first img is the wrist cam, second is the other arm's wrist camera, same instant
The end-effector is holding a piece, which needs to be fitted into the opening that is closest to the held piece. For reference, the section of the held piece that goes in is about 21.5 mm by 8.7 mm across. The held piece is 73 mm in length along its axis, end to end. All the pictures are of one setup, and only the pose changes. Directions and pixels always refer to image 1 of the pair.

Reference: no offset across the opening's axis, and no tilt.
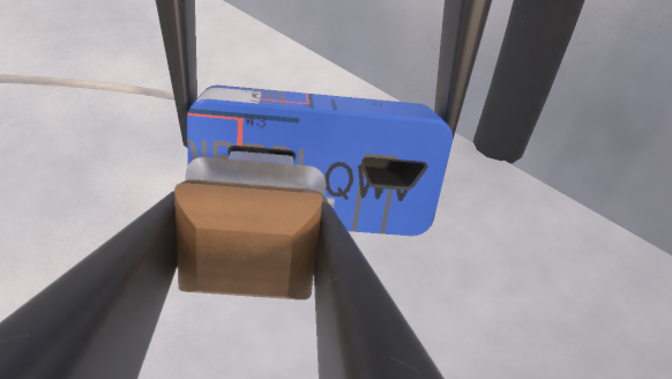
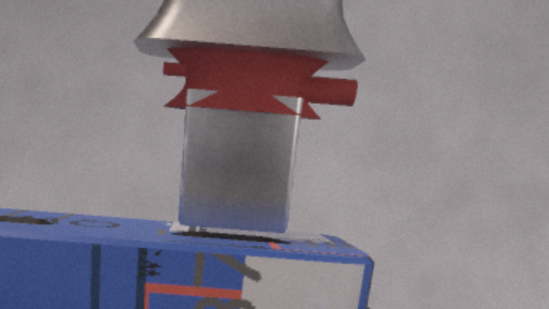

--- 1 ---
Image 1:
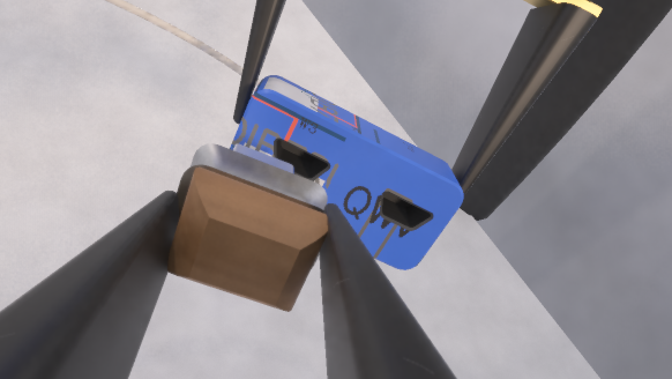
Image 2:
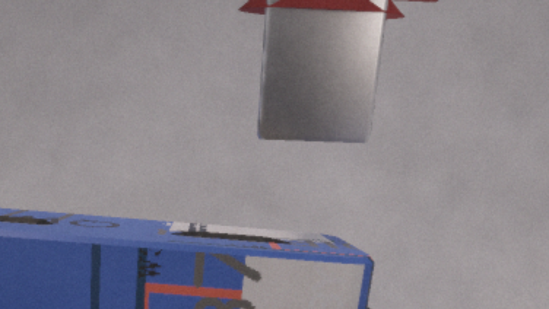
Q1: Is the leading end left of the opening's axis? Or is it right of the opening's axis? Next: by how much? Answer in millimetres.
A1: 13 mm left
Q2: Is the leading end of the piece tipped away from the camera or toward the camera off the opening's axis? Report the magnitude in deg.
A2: 2.8° away

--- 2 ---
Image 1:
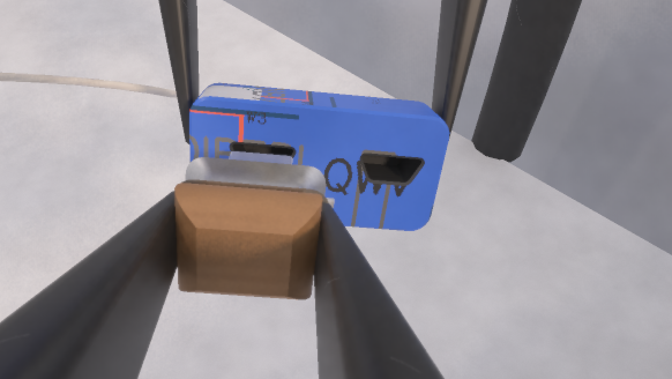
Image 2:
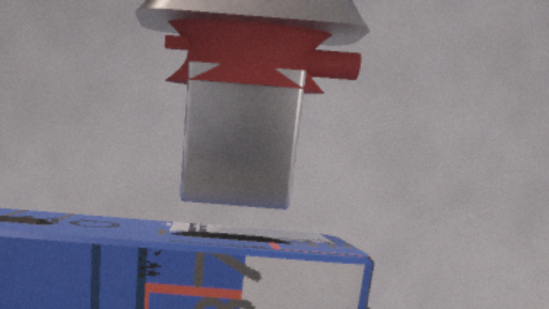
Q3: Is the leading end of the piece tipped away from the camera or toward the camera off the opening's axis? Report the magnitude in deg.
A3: 0.1° away
